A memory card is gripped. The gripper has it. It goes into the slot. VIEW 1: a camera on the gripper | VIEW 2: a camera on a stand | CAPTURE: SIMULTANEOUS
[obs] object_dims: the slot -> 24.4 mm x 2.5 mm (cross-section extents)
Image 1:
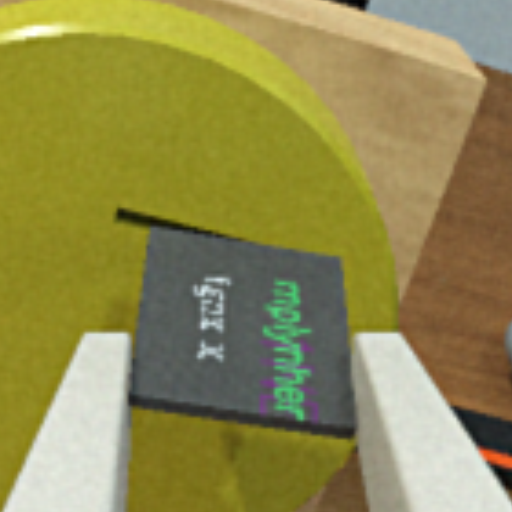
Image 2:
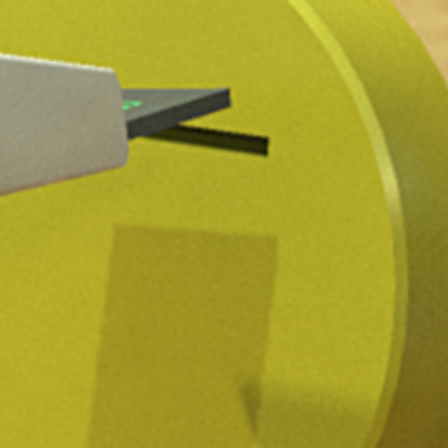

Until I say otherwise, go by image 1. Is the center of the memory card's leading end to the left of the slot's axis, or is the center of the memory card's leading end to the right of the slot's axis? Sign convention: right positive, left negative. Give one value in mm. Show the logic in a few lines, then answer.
Leading end at [245, 247], slot at [203, 238]
Gap along the axis ≈ 12.3 mm
Pushed straight in, it lands at [240, 210]
Its miss has a component of 39.2 px right
Scale that way ≈ 7.52 px/mm
Offset = 39.2 / 7.52 = 5.2 mm
So: 5.2
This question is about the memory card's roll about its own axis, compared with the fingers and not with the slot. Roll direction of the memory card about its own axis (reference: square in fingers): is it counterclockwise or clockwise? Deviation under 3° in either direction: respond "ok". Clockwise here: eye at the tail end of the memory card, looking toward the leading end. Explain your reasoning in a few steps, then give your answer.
Across its leading end, its midline runs from [149, 232] to [339, 263]
Square in the fingers, that would run from [148, 245] to [341, 250]
So it's rolled about 9° clockwise
So: Clockwise
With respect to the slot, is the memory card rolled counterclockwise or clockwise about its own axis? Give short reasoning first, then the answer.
Across its leading end, its midline runs from [149, 232] to [339, 263]
Matched to the slot, that would run from [151, 223] to [336, 272]
So it's rolled about 7° counterclockwise
So: Counterclockwise
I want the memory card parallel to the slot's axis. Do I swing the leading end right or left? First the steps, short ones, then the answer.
Leading end at [245, 247]
30 mm back along its center line: [242, 405]
If it were straight, that would be at [257, 368]
The difference has a component of 17.2 px left
At about 9.67 px/mm, that's 17.2 / 9.67 = 1.8 mm
Its tail end leans asin(1.8 / 30) = 3° that way, so its leading end points right
So: Left
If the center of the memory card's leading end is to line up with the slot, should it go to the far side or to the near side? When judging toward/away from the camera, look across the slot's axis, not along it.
Far side
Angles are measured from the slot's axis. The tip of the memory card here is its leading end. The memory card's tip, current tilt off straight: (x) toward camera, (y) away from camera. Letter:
x
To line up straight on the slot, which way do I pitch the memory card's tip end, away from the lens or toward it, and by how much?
Away from the lens, 9°
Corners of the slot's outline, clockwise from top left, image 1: [117, 207], [293, 252], [287, 269], [112, 223]
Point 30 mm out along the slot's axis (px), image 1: [207, 345]
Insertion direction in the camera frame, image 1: [0.00, -0.49, 0.87]
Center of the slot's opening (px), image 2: [183, 135]
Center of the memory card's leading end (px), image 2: [146, 97]
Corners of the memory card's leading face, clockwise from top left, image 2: [66, 89], [230, 87], [232, 106], [68, 107]
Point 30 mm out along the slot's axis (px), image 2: [16, 148]
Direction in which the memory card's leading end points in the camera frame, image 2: [0.73, -0.30, 0.62]
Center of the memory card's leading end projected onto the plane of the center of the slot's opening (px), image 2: [212, 93]
